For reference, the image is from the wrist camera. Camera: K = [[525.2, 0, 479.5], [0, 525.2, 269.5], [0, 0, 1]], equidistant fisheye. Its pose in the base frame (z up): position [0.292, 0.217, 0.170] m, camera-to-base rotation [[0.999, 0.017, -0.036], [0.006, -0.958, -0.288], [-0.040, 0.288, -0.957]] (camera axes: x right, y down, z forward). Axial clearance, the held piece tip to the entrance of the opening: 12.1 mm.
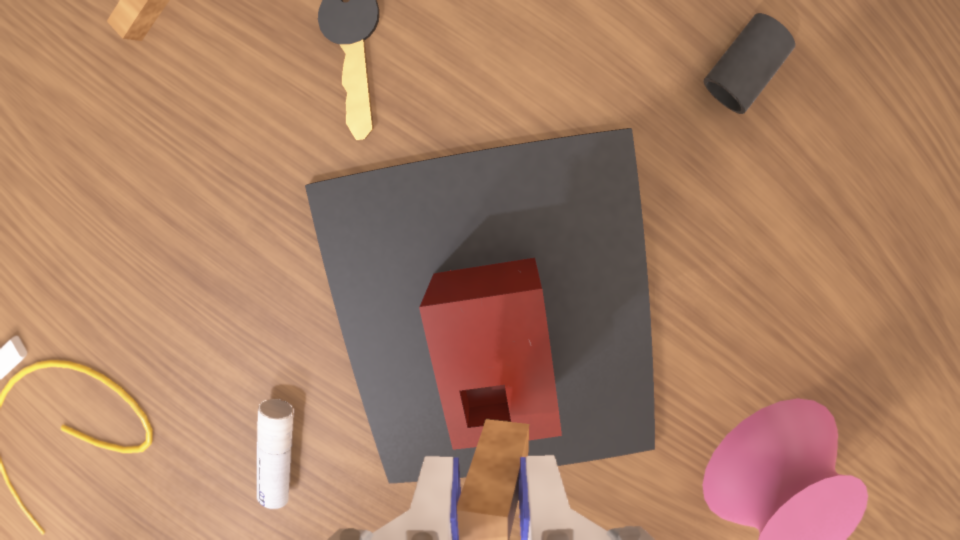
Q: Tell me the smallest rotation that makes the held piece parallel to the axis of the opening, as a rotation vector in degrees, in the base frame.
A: [-7, 10, 0]
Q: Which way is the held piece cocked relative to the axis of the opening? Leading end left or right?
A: Right
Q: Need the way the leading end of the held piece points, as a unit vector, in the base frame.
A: [0.17, 0.12, -0.98]
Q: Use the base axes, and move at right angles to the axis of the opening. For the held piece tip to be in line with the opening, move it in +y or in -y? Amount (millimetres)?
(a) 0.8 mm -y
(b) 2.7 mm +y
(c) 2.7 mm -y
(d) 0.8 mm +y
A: b
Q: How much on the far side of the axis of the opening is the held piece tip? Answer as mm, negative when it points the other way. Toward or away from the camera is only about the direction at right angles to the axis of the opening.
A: 2.7
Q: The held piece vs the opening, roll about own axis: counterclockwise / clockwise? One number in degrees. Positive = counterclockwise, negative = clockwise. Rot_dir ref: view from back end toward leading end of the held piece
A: -9
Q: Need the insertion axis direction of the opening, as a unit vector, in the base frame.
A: [0.00, 0.00, -1.00]
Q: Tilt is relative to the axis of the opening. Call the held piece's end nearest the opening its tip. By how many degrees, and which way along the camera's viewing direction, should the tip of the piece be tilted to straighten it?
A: 7° away from the camera
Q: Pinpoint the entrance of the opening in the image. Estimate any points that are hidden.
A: [485, 407]
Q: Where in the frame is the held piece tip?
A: [507, 438]
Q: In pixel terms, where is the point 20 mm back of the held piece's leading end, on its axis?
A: [493, 488]
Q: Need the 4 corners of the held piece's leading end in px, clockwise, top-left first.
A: [485, 419], [529, 424], [528, 455], [486, 451]
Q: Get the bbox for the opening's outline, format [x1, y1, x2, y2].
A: [459, 384, 511, 428]
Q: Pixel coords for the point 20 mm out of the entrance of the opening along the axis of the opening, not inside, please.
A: [483, 446]
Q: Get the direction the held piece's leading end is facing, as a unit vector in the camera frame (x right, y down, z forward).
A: [0.21, -0.39, 0.90]
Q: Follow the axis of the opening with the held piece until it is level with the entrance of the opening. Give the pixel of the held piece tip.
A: [507, 415]
